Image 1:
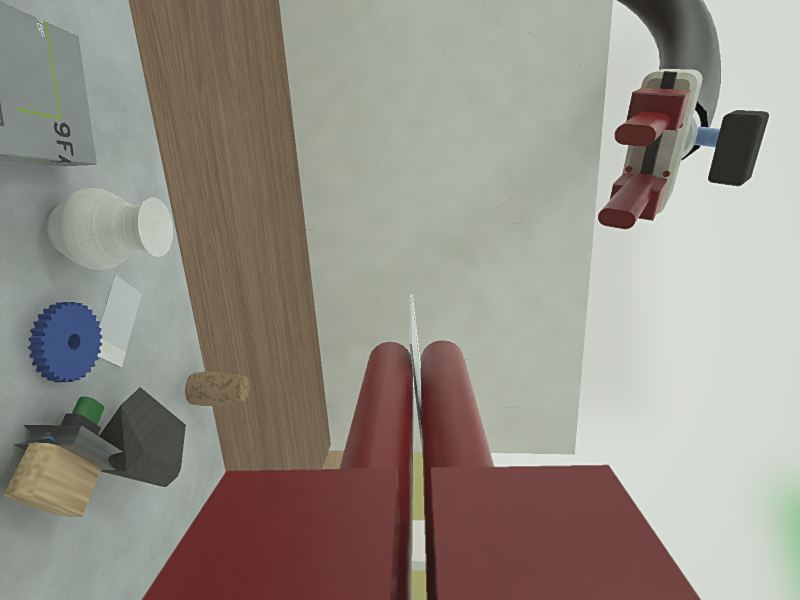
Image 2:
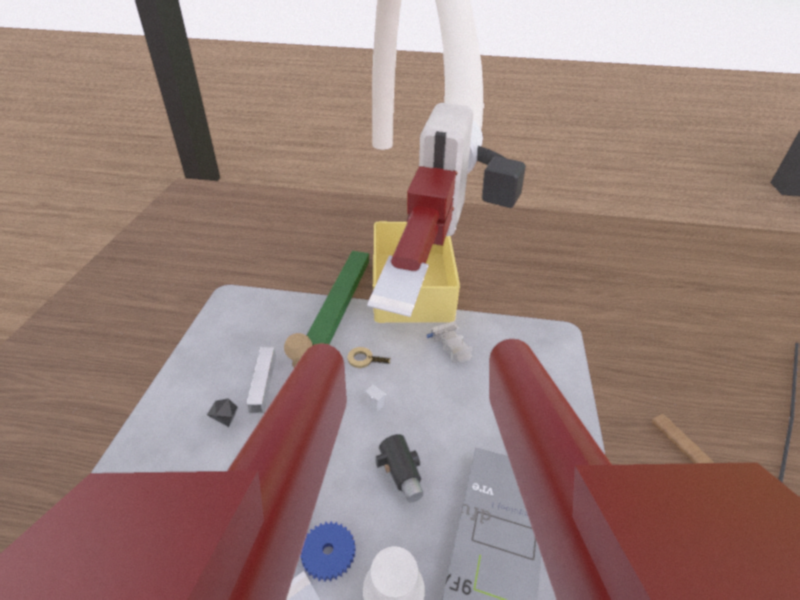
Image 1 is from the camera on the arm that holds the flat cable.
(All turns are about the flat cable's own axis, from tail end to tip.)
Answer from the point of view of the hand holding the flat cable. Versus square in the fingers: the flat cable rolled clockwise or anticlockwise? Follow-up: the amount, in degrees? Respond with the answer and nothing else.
4° anticlockwise
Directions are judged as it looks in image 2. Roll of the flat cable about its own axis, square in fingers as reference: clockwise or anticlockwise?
Clockwise
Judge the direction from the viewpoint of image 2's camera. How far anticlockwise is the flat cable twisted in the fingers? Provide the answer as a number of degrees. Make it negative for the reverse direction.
-4
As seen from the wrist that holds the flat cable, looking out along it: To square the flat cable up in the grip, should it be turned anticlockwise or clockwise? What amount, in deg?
4° clockwise
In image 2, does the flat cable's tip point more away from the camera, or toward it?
Toward
